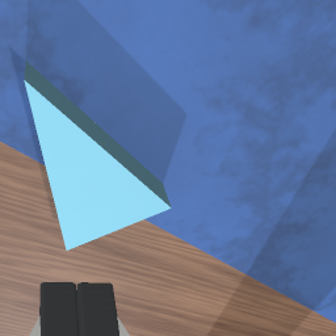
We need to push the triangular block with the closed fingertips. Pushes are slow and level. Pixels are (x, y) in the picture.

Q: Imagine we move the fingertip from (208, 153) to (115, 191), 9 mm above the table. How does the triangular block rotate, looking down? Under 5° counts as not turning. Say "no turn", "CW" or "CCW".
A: CW
